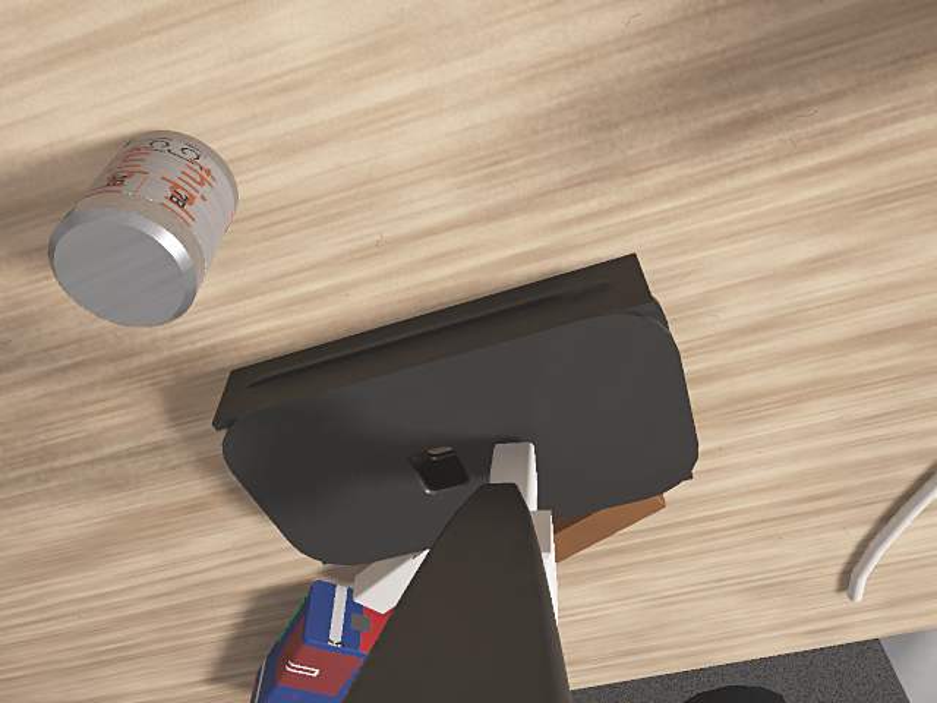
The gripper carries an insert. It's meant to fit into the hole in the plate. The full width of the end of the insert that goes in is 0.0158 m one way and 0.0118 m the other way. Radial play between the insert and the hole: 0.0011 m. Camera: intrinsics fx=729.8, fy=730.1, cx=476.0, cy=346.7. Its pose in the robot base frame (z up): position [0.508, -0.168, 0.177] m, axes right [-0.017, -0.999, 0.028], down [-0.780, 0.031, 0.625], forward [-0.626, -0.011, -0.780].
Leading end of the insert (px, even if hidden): [515, 465]
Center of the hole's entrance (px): [439, 471]
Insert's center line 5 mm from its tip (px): [515, 473]
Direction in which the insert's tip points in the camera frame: [0.09, -0.34, 0.93]
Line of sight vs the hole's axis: 48°
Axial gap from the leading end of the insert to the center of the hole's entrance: 4 mm
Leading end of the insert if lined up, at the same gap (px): [439, 481]
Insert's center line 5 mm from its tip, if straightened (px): [517, 478]
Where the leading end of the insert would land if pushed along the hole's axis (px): [514, 454]
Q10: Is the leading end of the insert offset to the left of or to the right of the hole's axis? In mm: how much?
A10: 23 mm right
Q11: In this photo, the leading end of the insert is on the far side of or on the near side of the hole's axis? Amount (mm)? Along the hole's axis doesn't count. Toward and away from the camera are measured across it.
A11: 6 mm to the near side
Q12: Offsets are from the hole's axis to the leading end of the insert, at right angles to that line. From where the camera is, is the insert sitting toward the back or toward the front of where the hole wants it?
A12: front
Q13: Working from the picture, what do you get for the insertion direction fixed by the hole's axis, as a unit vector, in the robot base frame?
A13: [0.00, 0.00, -1.00]
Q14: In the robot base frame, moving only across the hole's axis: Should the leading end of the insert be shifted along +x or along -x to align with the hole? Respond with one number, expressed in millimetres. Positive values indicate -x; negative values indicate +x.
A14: +6
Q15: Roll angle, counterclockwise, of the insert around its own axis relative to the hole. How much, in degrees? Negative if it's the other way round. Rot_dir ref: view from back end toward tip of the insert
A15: -12
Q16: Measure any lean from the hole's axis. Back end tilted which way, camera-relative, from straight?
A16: Toward the camera.
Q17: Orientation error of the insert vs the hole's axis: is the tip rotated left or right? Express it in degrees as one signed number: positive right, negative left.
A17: +6
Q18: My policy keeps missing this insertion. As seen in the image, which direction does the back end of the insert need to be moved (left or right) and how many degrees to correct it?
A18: Right, 6 degrees
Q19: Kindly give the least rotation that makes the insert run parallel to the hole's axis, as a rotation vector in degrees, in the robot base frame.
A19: [7, -19, 0]
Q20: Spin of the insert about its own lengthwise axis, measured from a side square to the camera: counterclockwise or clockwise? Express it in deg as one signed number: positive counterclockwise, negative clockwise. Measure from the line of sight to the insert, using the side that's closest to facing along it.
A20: +9
